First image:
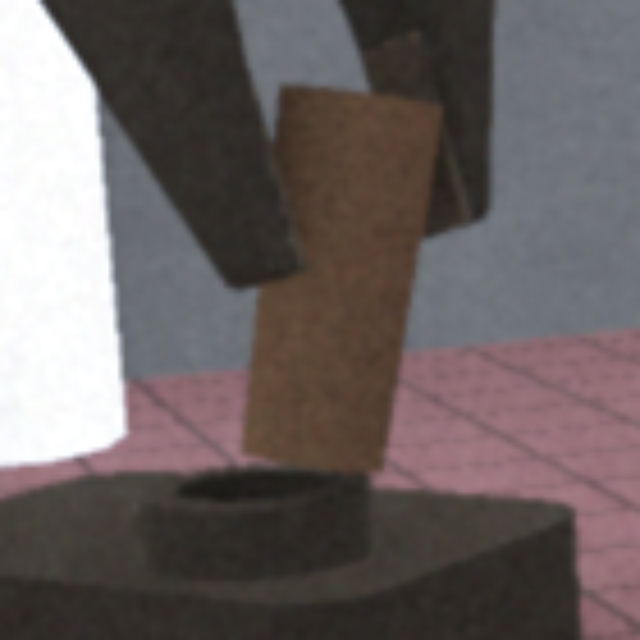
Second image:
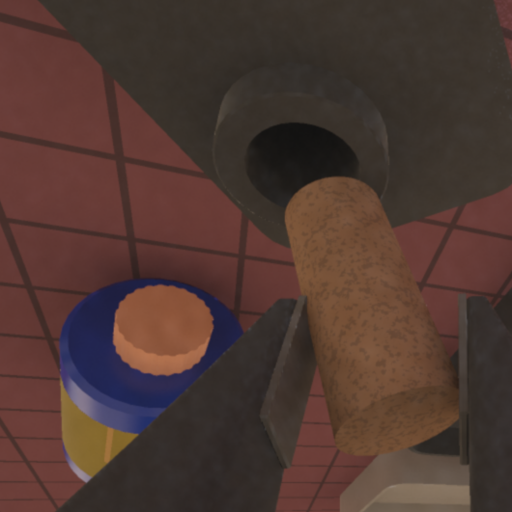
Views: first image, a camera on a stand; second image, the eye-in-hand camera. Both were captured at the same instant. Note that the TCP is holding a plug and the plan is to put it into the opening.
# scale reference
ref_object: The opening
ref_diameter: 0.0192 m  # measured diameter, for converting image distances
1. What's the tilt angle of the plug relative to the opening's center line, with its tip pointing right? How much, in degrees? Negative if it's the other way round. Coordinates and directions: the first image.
-12
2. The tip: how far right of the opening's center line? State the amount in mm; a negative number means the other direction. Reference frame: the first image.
+7.2
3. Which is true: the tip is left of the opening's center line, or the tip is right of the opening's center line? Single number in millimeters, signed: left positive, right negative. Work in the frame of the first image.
-7.2
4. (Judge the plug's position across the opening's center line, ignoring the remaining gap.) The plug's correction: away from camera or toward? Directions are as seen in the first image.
Away from the camera.
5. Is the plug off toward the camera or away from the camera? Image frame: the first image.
toward the camera
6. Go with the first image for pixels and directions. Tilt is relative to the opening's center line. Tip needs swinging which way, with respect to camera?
Away from the camera.
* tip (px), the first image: [312, 463]
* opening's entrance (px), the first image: [253, 485]
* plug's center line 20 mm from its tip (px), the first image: [334, 295]
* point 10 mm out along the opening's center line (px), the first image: [247, 403]
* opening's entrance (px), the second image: [304, 171]
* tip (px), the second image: [334, 215]
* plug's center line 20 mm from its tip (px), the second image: [362, 298]
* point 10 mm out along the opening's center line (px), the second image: [301, 212]
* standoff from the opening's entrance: 3.1 mm
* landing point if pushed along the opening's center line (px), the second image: [334, 203]
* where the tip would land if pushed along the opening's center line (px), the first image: [313, 488]
